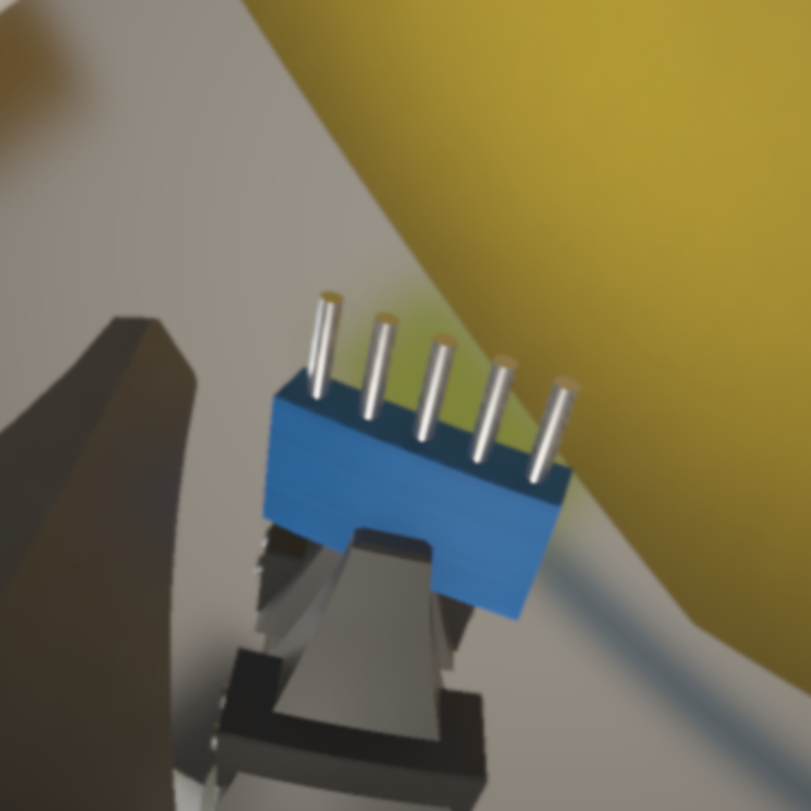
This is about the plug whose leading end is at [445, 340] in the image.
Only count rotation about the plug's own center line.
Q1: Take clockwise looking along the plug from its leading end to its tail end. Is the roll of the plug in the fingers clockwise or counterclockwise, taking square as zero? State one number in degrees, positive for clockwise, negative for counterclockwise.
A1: 17
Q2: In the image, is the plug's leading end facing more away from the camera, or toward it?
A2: Toward
